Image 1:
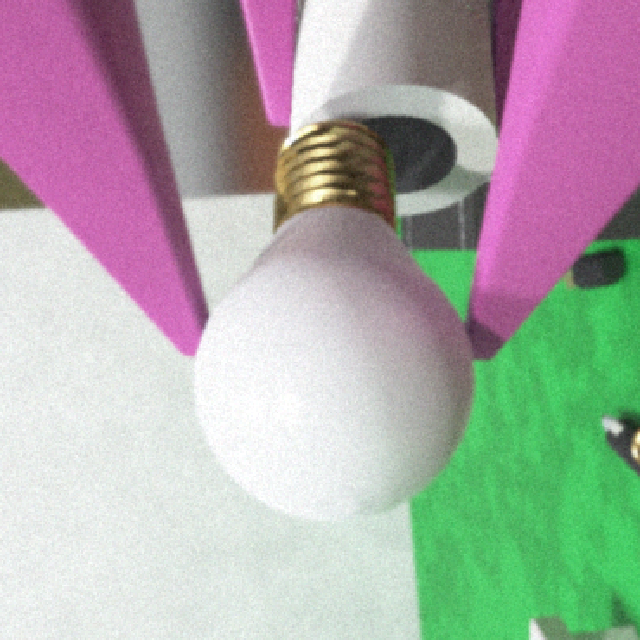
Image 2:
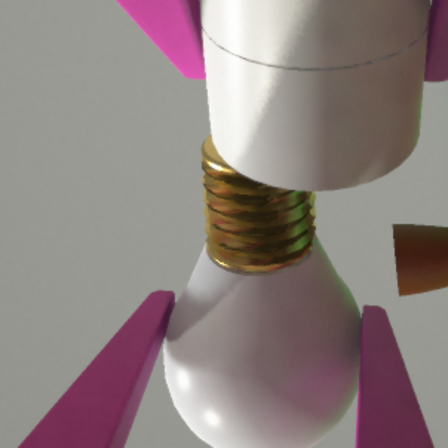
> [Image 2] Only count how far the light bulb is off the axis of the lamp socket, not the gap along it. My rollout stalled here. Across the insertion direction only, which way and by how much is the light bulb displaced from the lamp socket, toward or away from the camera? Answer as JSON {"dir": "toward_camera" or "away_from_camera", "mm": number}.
{"dir": "toward_camera", "mm": 0.6}
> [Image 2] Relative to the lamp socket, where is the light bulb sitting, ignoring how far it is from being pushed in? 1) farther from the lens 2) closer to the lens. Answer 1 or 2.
2
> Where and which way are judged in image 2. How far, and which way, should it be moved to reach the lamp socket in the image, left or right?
8.6 mm right
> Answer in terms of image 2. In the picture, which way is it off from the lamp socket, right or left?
left
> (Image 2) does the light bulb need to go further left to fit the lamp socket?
no
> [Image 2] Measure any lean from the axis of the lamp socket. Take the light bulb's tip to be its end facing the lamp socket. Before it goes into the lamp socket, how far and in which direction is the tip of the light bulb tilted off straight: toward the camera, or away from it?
10° away from the camera
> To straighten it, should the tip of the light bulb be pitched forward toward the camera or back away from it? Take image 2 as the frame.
The tip should be pitched forward toward the camera.
